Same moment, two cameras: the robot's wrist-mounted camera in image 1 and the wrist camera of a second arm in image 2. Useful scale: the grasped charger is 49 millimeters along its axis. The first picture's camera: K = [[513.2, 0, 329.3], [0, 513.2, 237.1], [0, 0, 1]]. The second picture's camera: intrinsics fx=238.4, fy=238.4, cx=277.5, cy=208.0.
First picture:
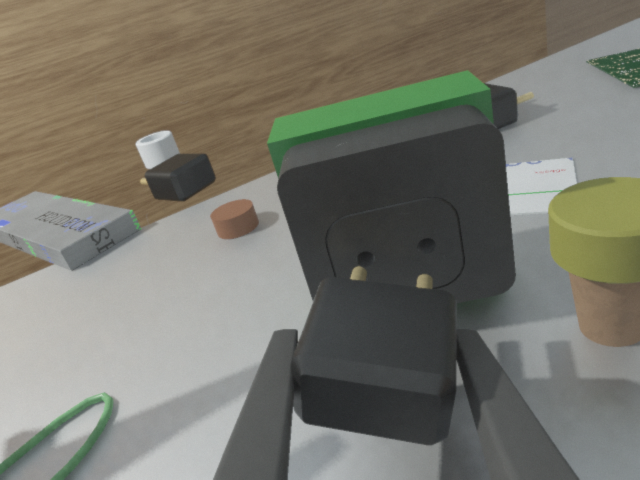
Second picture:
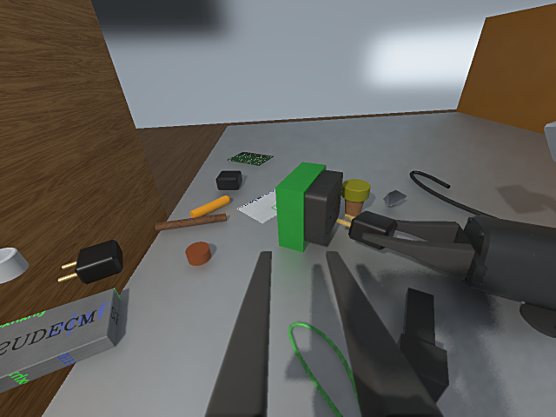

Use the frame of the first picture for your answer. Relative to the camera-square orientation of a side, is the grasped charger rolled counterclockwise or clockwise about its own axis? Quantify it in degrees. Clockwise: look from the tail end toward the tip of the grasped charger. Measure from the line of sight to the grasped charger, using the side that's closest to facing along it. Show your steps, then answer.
Across its tip, its midline runs from x=353, y=270 to x=432, y=280
Square to the camera, that would run from x=353, y=268 to x=431, y=282
So it's rolled about 5° counterclockwise
Answer: counterclockwise, 5 degrees
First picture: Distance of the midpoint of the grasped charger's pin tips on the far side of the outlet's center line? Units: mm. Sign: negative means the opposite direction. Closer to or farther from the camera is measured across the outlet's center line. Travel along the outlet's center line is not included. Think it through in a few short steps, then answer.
The first picture: tip at x=392, y=275, outlet at x=395, y=252
The second picture: tip at x=341, y=217, outlet at x=332, y=213
Let g be the gap along the axis, d the offset away from the first picture's camera, and s the offset to the right in the first picture
s ≈ -2.5 mm
In the first picture it looks 6.3 mm out along the axis: 0.52 g + 0.85 d + 0.01 s = 6.3
In the second picture it looks 9.0 mm out along the axis: 0.98 g + 0.1 d + 0.16 s = 9.0
Solving: g = 9.4 mm, d = 1.7 mm
Answer: 1.7
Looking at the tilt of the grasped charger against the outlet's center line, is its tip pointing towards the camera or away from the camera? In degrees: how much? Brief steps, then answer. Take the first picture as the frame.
Tip at x=392, y=275
30 mm back along its center line: x=379, y=347
If it were straight, that would be at x=405, y=343
The difference has a component of 1.6 px away from the camera
At about 3.19 px/mm, that's 1.6 / 3.19 = 0.5 mm
Its tail end leans asin(0.5 / 30) = 1° that way, so its tip points towards the camera
Answer: towards, 1 degree
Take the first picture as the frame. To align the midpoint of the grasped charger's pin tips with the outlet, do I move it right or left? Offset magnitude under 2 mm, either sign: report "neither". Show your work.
Tip at x=392, y=275, outlet at x=395, y=252
Gap along the axis ≈ 9.4 mm
Pushed straight in, it lands at x=388, y=258
Its miss has a component of 8.1 px left
Scale that way ≈ 3.28 px/mm
Offset = 8.1 / 3.28 = 2.5 mm
Answer: right
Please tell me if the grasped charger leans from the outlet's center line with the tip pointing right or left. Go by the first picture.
right
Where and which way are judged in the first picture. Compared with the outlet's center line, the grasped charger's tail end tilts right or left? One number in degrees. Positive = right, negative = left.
-12
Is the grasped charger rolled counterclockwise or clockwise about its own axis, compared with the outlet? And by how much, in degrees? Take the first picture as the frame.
clockwise, 14 degrees
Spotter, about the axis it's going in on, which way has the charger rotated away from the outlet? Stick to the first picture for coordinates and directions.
Clockwise
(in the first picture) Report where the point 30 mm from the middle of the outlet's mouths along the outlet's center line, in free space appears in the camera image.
x=409, y=312
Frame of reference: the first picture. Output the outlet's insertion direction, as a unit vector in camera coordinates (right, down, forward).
[0.00, -0.48, 0.88]
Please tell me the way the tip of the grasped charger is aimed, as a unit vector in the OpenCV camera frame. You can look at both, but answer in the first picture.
[0.21, -0.53, 0.82]
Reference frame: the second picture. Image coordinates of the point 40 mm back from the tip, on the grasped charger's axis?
x=381, y=232
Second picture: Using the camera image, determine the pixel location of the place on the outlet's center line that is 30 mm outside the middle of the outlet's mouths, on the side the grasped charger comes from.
x=362, y=219
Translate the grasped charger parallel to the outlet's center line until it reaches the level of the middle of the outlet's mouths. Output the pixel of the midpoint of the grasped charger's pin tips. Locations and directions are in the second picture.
x=332, y=216
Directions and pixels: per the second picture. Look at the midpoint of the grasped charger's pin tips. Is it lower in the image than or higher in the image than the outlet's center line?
lower
